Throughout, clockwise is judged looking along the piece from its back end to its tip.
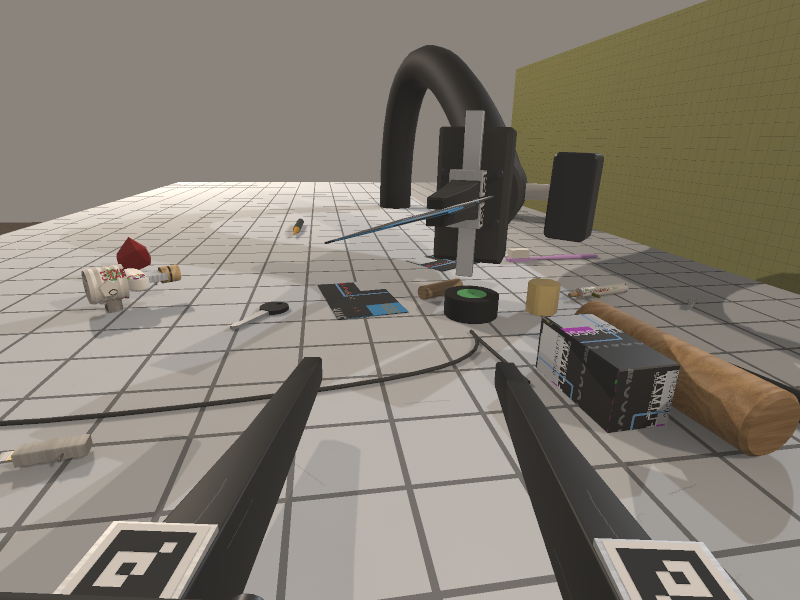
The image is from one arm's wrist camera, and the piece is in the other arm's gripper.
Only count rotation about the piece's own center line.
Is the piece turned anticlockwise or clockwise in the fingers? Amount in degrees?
Clockwise, 17°
